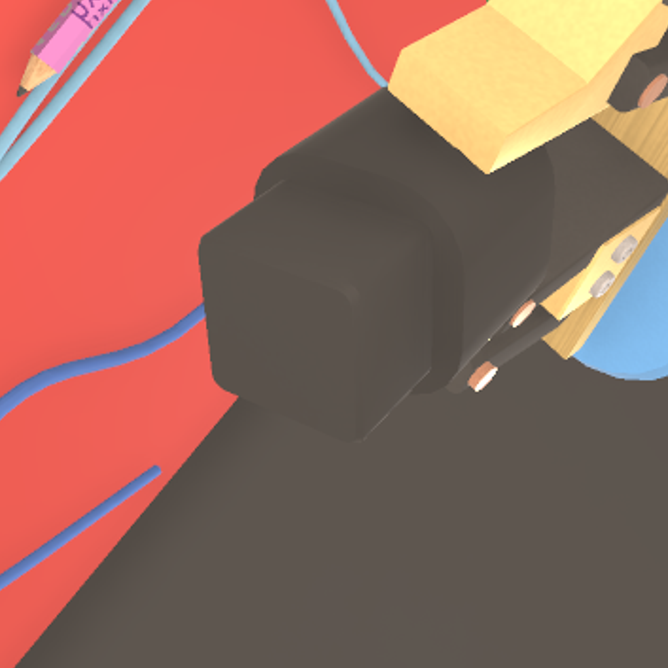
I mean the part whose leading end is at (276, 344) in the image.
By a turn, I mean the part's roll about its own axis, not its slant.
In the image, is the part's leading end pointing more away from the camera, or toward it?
Toward
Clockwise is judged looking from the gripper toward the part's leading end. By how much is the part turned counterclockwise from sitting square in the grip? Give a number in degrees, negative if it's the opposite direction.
-21.6
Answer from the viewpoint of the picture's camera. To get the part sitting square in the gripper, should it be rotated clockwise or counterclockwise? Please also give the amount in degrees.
Clockwise, 21.6°
